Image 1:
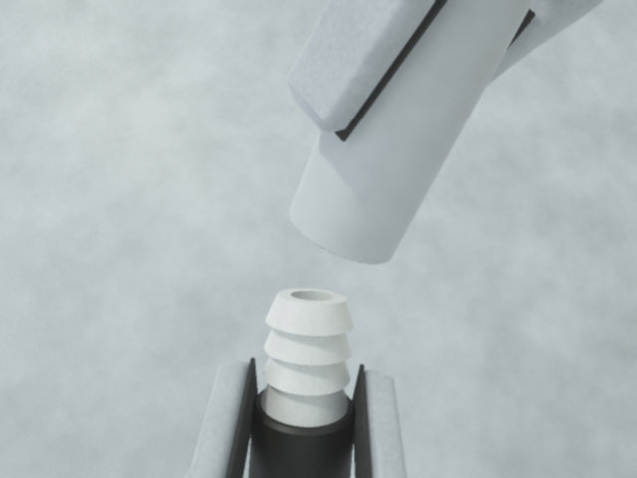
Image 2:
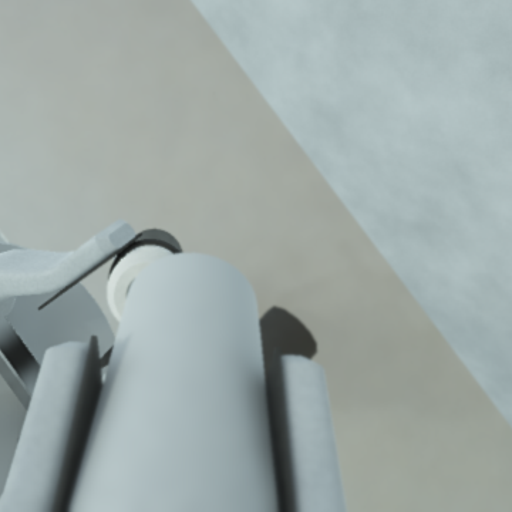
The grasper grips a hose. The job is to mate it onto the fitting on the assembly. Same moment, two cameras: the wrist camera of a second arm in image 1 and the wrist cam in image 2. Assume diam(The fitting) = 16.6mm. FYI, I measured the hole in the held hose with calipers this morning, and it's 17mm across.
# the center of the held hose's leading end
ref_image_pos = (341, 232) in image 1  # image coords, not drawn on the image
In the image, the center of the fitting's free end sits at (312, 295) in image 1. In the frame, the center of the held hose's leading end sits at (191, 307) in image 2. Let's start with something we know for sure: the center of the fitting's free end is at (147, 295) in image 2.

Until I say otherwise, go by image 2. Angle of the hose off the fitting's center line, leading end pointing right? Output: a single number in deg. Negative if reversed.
6

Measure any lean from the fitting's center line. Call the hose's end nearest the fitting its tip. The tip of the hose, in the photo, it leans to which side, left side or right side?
right

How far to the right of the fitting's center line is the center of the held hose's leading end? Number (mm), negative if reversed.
8.0

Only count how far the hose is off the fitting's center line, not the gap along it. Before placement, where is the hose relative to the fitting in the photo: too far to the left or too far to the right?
It's too far to the right.

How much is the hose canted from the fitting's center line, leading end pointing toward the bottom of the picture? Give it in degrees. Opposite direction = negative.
-27

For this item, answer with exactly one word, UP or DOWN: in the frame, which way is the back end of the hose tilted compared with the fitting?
DOWN
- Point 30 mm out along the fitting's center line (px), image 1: (323, 131)
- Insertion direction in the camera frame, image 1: [-0.07, 1.00, 0.06]
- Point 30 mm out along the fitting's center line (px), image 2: (140, 332)
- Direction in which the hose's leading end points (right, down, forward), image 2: [0.04, -0.39, 0.92]
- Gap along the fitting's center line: 11.8 mm
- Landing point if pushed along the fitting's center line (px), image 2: (188, 295)
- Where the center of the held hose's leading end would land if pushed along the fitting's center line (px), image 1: (336, 290)

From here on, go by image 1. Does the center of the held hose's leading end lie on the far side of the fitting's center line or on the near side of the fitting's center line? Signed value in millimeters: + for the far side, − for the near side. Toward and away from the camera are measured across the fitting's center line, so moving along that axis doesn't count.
6.5

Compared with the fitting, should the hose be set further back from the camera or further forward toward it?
Further forward
